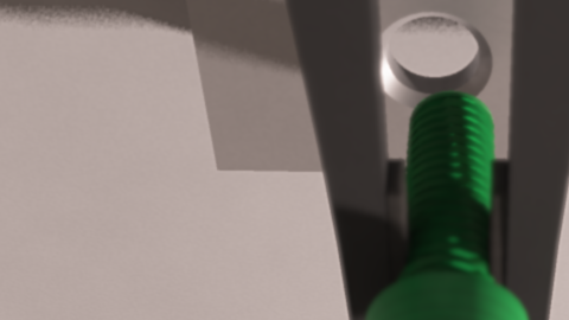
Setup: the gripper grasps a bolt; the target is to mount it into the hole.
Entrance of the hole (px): (432,63)
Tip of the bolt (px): (451,123)
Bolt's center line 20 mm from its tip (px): (448,245)
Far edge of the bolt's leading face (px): (450,154)
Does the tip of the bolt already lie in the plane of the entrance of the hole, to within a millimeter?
No
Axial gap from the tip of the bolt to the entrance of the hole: 8.6 mm
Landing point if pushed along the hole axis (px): (452,78)
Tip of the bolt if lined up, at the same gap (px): (430,108)
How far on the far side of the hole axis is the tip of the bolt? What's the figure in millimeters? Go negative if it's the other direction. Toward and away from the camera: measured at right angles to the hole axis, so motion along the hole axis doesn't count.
+2.1
